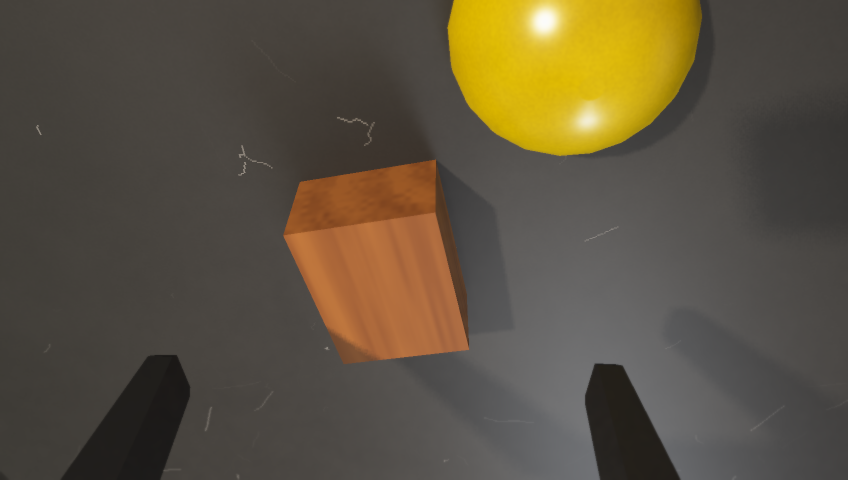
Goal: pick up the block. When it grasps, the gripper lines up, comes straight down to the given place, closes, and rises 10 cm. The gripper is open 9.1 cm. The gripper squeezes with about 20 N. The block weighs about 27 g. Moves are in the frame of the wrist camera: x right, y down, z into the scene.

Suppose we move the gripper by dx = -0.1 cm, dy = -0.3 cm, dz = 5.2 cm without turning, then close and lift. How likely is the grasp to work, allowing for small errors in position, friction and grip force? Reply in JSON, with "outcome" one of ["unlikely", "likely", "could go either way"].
{"outcome": "likely"}
